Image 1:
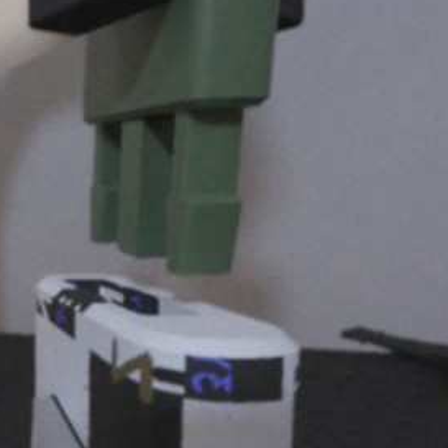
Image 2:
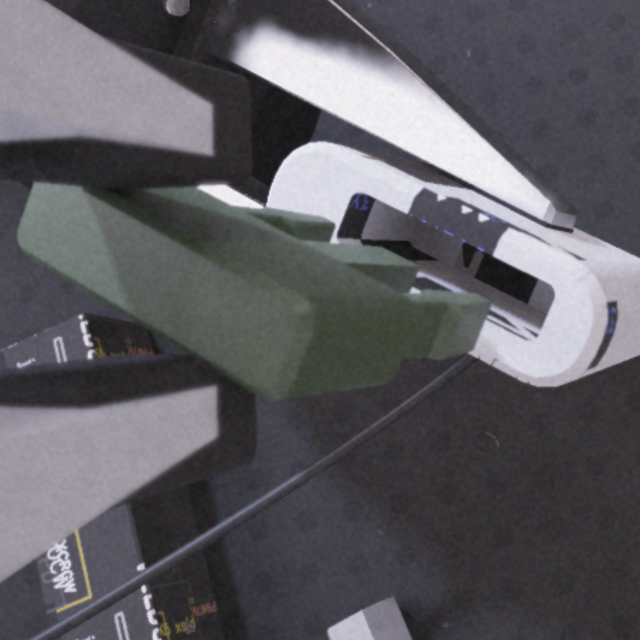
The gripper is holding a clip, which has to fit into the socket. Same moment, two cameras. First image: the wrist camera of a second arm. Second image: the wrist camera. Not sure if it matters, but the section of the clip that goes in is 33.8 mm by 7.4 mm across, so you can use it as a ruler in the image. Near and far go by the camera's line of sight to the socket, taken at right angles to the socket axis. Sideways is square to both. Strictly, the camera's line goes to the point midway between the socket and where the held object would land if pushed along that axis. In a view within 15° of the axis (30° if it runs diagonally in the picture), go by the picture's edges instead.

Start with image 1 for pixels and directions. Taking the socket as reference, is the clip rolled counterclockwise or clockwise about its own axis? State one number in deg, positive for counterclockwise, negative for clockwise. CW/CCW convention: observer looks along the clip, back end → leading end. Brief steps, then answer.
Across its leading end, its midline runs from [125, 255] to [171, 253]
Matched to the socket, that would run from [125, 255] to [171, 254]
So it's rolled about 1° counterclockwise
So: 1

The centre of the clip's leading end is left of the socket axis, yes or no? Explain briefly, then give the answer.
Leading end at [148, 254], socket at [118, 293]
Gap along the axis ≈ 6.7 mm
Pushed straight in, it lands at [147, 295]
Its miss has a component of 29.9 px right
Scale that way ≈ 6.68 px/mm
Offset = 29.9 / 6.68 = 4.5 mm
So: No

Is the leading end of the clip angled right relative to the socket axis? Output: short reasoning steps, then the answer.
Leading end at [148, 254]
30 mm back along its center line: [159, 61]
If it were straight, that would be at [152, 64]
The difference has a component of 6.7 px right
At about 7.28 px/mm, that's 6.7 / 7.28 = 0.9 mm
Its back end leans asin(0.9 / 30) = 2° that way, so its leading end points left
So: No

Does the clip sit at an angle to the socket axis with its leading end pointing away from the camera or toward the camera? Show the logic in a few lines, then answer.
If it were straight, the clip would be seen about 85° from end-on
It's seen about 80° from end-on
Its back end leans 85 - 80 = 5° toward the camera, so its leading end points away from the camera
So: Away

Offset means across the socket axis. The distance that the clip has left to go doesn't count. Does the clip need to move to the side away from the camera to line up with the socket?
Yes

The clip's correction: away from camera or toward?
Away from the camera.

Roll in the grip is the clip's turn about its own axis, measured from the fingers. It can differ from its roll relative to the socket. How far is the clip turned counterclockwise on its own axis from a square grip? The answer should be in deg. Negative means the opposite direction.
-24
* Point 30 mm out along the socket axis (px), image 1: [120, 111]
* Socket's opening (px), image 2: [442, 264]
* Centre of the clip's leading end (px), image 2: [393, 281]
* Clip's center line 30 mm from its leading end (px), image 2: [226, 277]
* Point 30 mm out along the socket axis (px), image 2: [315, 265]
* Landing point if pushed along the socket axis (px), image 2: [417, 280]
